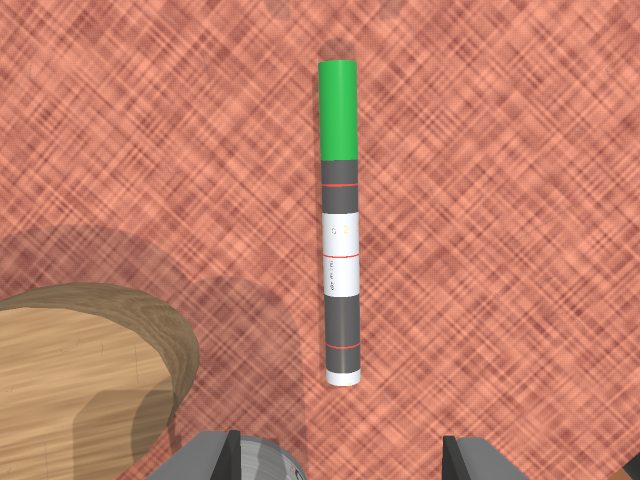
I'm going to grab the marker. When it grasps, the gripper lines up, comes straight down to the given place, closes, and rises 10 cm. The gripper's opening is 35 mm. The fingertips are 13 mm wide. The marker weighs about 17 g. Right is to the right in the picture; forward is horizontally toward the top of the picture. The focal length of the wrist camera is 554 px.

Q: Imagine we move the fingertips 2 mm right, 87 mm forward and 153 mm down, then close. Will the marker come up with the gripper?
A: Yes

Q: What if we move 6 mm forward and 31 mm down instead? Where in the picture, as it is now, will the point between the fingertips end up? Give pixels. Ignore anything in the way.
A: (341, 365)

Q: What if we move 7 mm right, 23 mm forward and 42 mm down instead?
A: (372, 283)

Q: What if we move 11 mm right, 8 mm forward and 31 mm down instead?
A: (389, 357)
